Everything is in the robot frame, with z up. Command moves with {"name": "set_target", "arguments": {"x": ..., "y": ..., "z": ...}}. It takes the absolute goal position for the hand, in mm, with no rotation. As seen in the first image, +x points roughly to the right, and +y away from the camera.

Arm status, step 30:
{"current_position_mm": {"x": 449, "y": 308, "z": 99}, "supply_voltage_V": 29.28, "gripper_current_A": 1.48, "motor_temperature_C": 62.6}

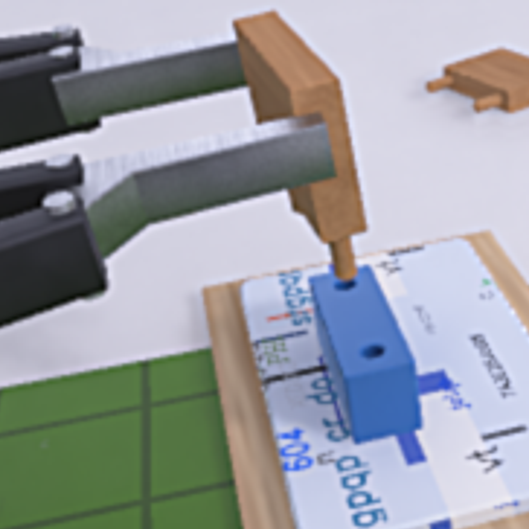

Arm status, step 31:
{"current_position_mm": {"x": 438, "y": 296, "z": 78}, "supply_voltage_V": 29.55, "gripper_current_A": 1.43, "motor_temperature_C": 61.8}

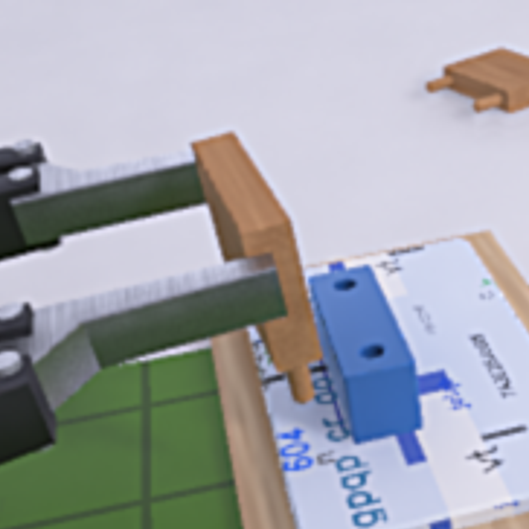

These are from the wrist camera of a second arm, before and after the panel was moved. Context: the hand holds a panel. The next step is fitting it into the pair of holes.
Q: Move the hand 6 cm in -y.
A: {"name": "set_target", "arguments": {"x": 438, "y": 236, "z": 78}}

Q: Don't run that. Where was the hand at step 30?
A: {"x": 449, "y": 308, "z": 99}
